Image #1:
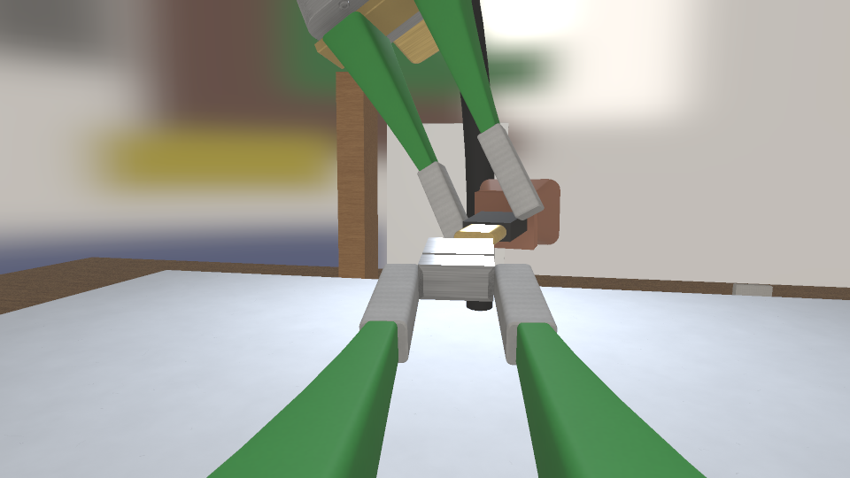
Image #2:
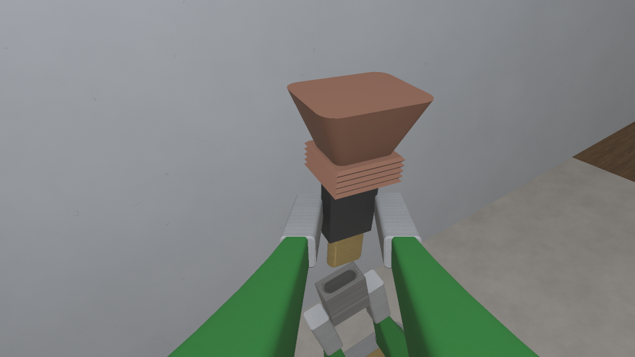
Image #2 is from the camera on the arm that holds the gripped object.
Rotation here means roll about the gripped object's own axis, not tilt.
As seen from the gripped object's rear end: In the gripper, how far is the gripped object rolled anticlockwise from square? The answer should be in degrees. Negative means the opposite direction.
29
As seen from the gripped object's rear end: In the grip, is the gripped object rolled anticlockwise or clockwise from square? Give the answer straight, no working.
anticlockwise
